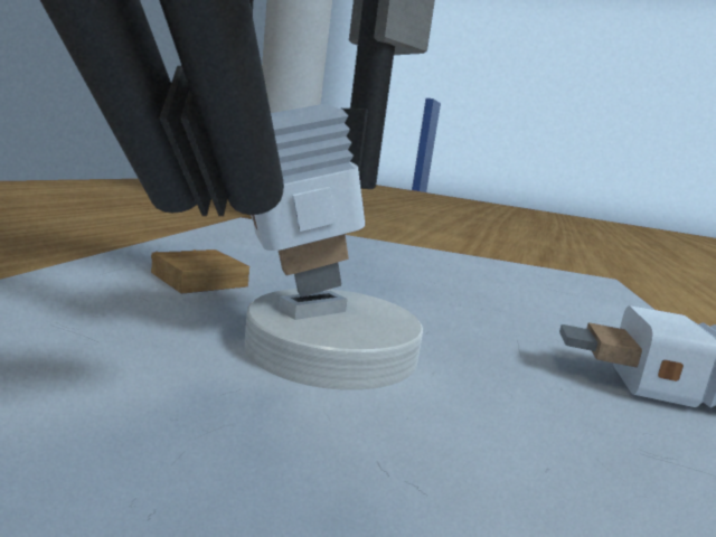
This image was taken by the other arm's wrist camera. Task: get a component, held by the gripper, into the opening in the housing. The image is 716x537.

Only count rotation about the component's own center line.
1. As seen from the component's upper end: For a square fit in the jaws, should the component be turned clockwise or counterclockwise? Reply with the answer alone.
Counterclockwise
